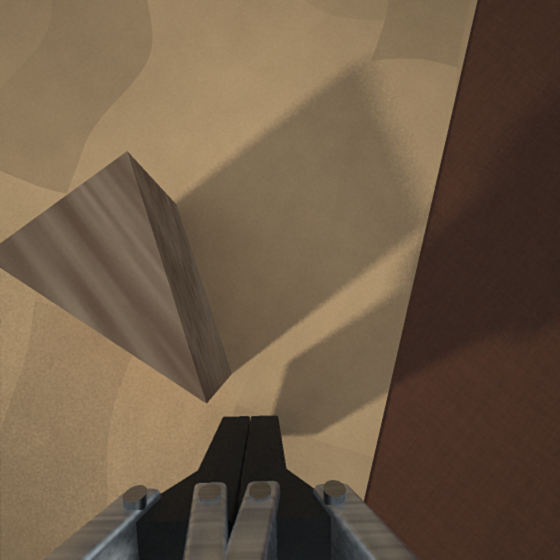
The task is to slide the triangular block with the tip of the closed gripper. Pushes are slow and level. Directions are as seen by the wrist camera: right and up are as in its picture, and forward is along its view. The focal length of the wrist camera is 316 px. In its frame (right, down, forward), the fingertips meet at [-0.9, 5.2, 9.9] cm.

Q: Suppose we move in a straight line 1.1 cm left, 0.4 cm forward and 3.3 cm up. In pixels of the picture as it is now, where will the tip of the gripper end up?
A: [219, 338]

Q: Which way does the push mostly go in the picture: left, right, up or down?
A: up

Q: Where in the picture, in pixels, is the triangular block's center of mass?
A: [139, 276]

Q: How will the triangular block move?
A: It slides, and turns counterclockwise by about 15° (seen from above).

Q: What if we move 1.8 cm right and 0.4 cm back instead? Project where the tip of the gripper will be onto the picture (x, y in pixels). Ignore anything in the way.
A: [311, 451]
